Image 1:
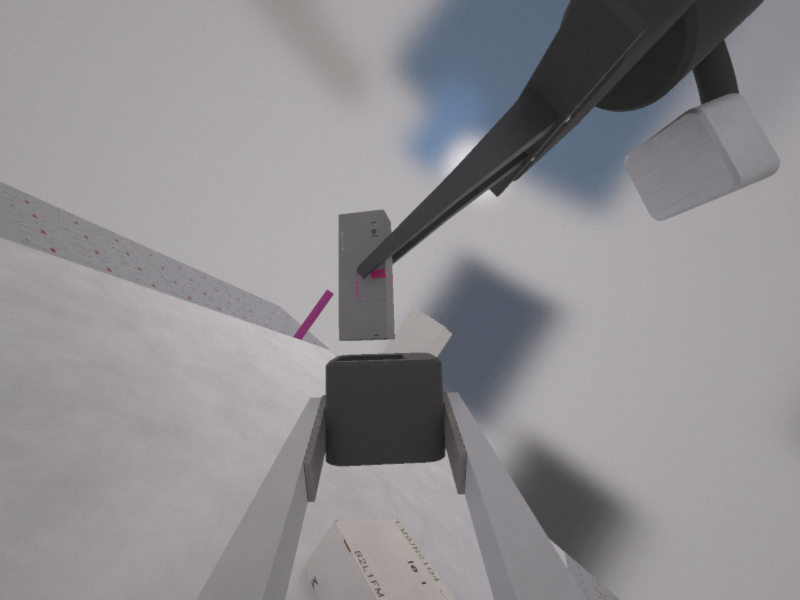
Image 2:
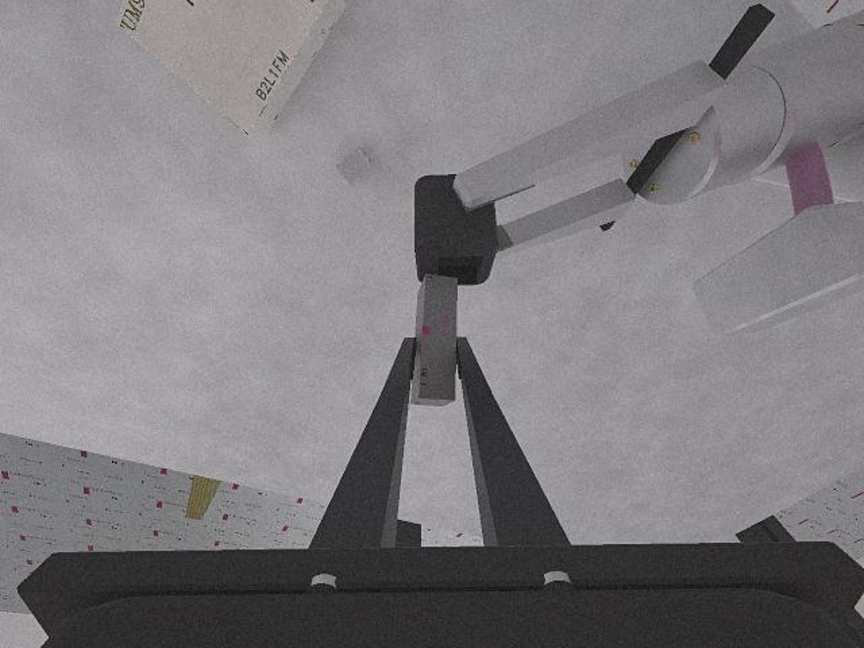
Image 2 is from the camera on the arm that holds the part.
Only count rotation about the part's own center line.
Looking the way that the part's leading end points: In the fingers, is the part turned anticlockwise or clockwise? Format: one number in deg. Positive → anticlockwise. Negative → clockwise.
-13

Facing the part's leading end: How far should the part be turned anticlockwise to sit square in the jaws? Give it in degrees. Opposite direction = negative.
-13

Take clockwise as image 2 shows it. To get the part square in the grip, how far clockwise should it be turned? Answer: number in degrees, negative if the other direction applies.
-13
